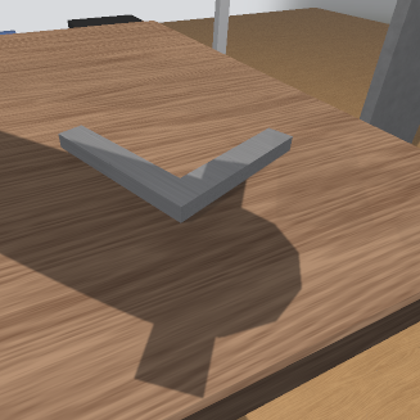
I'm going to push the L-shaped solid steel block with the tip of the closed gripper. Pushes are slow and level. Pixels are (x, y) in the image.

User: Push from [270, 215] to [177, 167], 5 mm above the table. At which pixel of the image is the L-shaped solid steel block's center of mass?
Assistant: [175, 164]

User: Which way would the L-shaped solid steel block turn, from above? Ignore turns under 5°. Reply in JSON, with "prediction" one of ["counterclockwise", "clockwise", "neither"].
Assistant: {"prediction": "neither"}
